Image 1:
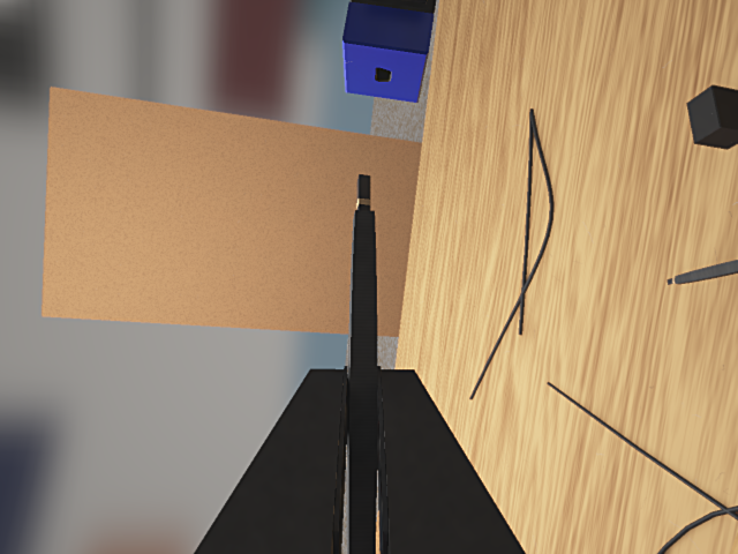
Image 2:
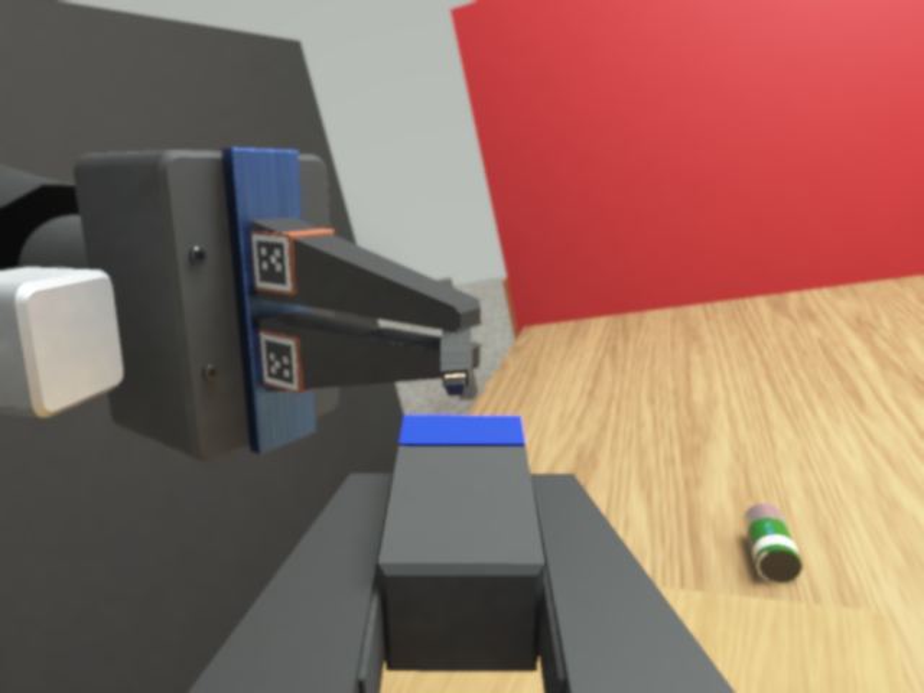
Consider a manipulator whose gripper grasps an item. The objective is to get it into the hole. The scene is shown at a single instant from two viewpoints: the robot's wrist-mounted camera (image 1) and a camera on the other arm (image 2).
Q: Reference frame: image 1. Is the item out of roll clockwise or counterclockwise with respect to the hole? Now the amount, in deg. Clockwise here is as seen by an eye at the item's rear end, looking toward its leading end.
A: clockwise, 5°
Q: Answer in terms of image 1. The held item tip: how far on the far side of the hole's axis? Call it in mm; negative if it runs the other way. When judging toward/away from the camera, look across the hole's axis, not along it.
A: -1.5
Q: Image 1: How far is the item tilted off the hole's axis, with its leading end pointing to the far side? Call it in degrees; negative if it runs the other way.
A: 1
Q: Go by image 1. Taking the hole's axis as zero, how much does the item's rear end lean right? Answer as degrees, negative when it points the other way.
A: 8
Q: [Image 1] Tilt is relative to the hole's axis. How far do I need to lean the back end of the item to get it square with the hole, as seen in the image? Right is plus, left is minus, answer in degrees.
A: -8°
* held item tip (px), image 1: (364, 178)
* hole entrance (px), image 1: (383, 75)
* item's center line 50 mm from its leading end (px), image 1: (361, 462)
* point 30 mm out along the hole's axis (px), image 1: (359, 221)
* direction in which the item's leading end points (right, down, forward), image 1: [0.01, -0.98, 0.18]
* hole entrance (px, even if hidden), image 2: (462, 458)
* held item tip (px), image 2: (455, 390)
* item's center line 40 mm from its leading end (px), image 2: (457, 337)
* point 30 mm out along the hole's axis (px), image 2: (463, 373)
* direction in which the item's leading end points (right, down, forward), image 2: [0.00, 0.26, -0.97]
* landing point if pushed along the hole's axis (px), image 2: (452, 456)
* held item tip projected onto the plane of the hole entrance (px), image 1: (381, 70)
